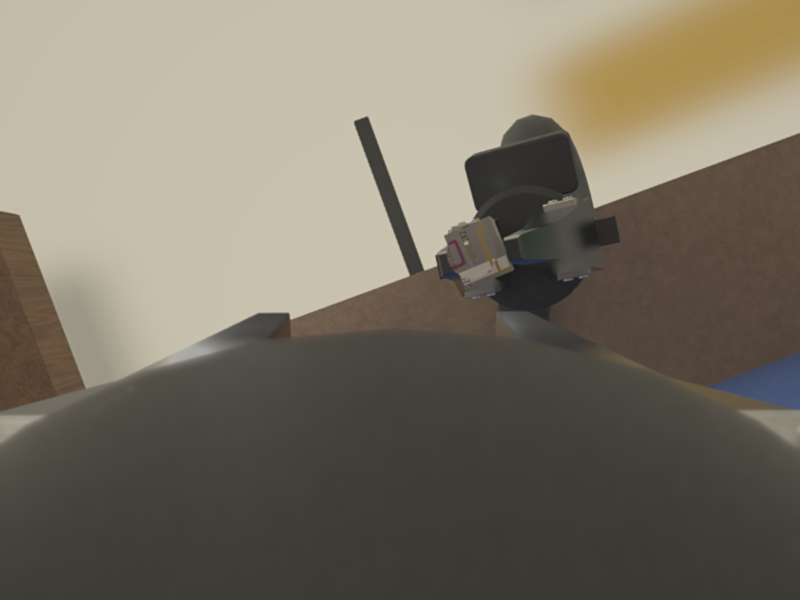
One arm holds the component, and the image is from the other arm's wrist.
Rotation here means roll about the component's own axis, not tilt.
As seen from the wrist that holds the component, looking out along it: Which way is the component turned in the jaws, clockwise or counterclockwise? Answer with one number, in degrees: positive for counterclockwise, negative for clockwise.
-10.7
